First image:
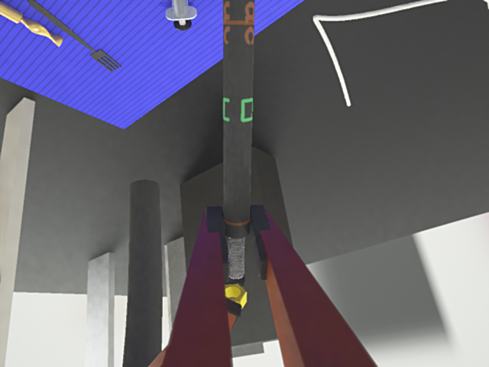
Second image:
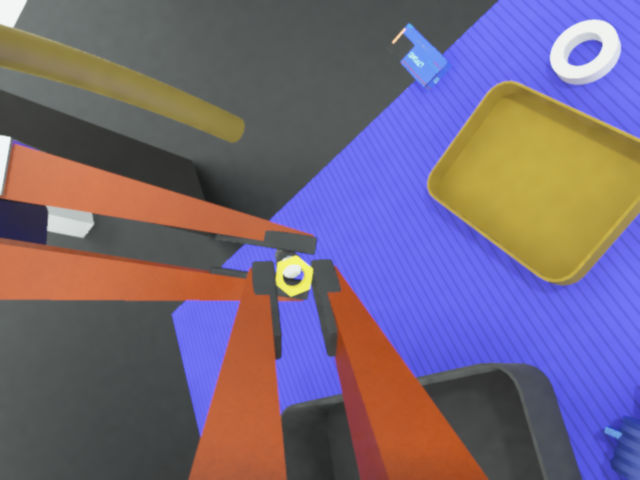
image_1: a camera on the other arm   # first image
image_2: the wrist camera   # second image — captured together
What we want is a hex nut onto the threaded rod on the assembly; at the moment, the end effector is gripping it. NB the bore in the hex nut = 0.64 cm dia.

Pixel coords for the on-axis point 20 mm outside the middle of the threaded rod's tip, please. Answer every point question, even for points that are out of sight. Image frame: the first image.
(235, 317)

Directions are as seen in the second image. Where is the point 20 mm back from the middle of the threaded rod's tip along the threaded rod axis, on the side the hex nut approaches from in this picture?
(294, 272)

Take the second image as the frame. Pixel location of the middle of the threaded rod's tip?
(291, 268)

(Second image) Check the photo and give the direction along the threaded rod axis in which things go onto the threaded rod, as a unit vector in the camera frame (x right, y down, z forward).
[-0.08, 0.00, 1.00]

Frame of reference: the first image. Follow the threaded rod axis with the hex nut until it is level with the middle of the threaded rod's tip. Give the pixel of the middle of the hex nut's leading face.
(232, 274)

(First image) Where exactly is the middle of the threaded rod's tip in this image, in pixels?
(236, 274)

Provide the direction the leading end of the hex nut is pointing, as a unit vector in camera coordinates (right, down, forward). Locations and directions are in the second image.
[-0.13, 0.00, 0.99]

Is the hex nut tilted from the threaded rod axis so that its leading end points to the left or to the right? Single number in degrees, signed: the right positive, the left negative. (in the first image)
0

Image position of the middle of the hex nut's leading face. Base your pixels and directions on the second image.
(292, 274)

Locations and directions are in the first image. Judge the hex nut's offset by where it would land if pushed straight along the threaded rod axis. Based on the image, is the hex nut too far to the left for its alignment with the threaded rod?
Yes

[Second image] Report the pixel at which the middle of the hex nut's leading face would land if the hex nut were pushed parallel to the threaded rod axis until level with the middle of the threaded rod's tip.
(291, 272)

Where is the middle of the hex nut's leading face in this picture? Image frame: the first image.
(232, 292)

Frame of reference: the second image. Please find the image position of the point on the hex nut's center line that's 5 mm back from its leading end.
(294, 276)
